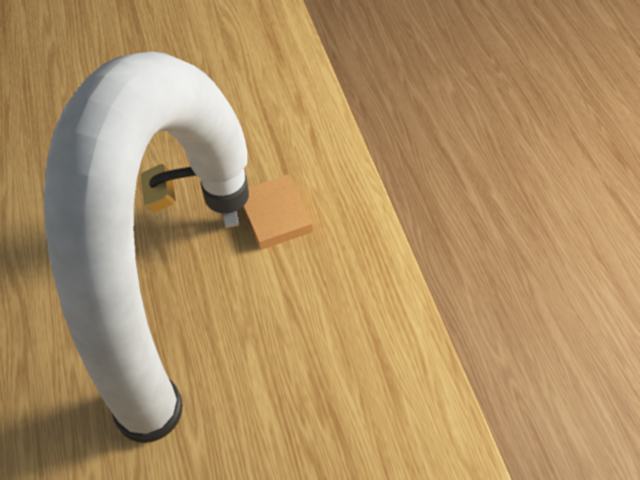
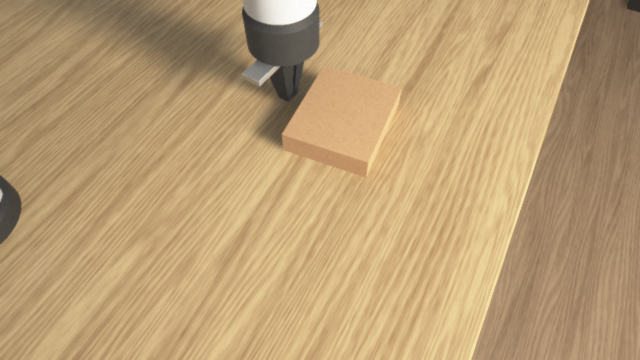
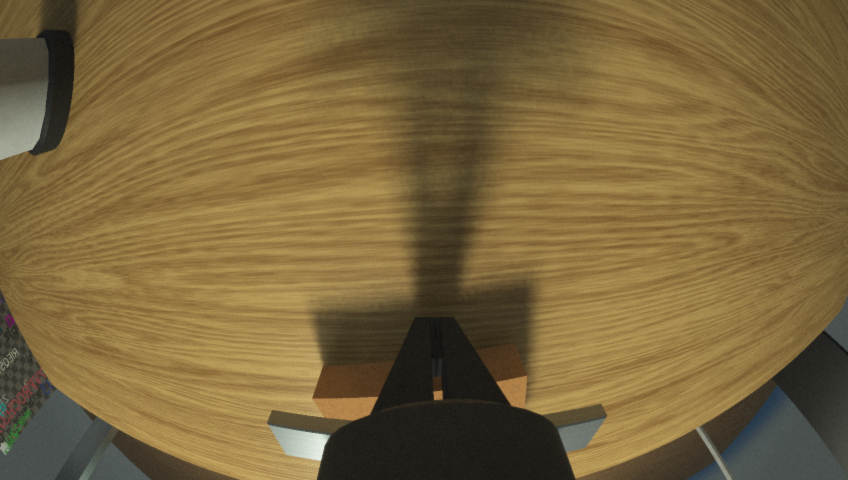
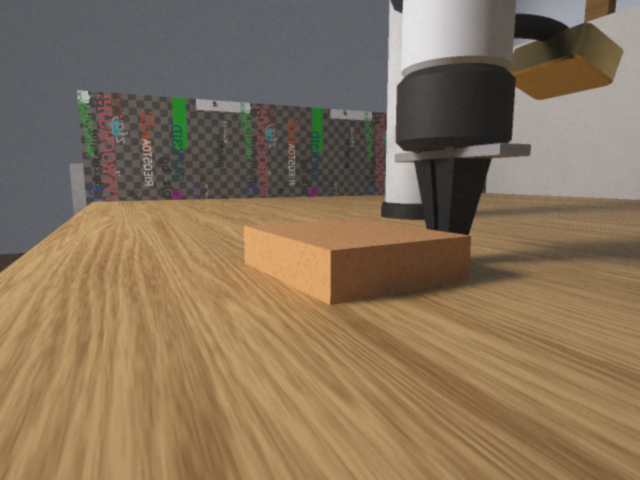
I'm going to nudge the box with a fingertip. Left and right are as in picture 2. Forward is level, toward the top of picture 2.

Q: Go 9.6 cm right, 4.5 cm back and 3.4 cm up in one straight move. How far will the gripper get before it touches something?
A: About 1.6 cm
